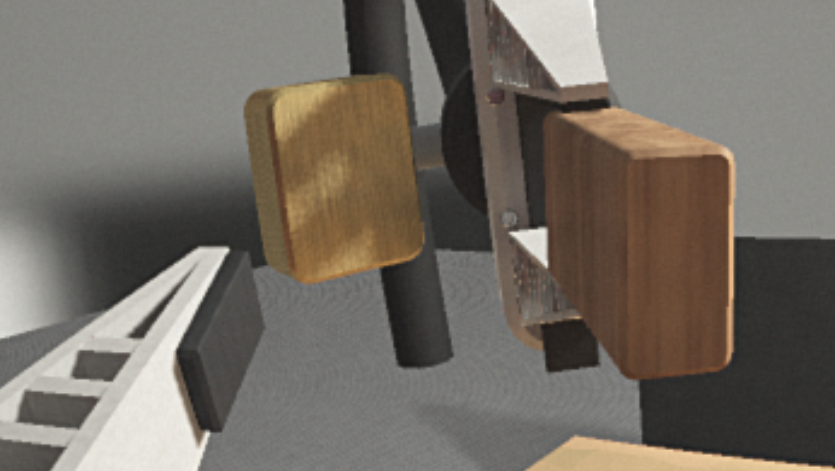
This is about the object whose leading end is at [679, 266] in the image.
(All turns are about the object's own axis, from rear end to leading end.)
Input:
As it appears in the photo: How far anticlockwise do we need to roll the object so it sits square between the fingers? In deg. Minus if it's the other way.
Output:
4
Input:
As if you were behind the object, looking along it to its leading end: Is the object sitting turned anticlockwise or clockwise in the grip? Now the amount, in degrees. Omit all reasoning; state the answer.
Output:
anticlockwise, 4°
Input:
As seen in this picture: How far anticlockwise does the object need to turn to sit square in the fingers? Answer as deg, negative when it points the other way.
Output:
4
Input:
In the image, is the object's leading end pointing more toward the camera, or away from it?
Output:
toward
